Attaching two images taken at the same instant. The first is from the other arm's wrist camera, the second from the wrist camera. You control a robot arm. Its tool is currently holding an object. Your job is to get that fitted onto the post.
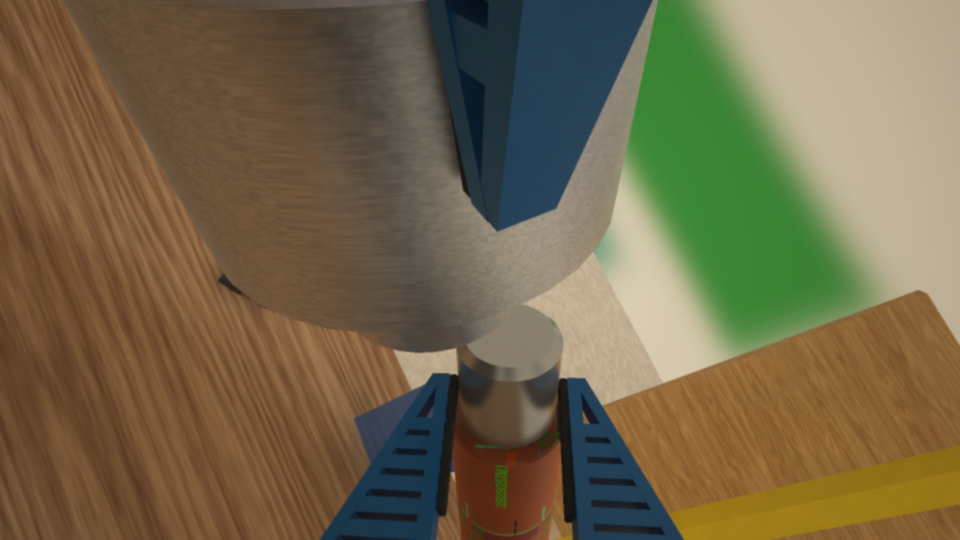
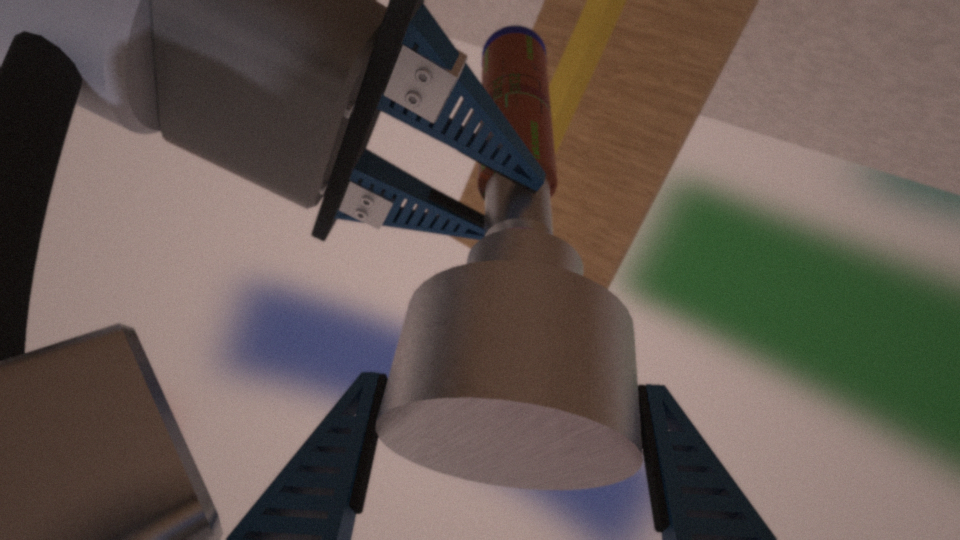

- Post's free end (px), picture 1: x=509, y=332
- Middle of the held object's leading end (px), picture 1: x=431, y=278
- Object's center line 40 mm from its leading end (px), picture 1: x=396, y=46
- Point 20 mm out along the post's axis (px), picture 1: x=511, y=258
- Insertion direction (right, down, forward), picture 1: [0.01, 0.79, 0.62]
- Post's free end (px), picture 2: x=518, y=245
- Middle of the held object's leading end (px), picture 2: x=524, y=267
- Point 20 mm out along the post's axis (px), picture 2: x=520, y=296
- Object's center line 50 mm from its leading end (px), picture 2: x=506, y=441
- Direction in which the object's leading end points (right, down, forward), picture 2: [0.13, -0.79, 0.60]
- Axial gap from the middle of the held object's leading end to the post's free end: 20.3 mm
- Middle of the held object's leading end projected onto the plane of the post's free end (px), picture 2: x=522, y=214
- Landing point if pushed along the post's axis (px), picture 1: x=439, y=354

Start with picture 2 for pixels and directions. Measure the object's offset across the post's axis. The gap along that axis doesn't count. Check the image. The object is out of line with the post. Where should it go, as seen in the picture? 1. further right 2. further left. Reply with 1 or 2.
2

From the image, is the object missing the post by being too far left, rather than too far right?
No

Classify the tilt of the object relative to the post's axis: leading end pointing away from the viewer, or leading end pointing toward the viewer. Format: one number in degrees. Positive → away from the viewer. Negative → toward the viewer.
+4

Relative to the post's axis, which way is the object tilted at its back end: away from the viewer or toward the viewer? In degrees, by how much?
Toward, 4°

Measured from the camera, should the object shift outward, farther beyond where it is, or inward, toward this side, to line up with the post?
Outward

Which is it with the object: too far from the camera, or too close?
Too close to the camera, 15.9 mm.

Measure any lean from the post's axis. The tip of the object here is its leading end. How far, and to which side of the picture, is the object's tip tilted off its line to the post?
6° to the right

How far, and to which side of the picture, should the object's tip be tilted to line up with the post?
6° to the left

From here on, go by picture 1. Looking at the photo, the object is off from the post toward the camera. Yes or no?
Yes
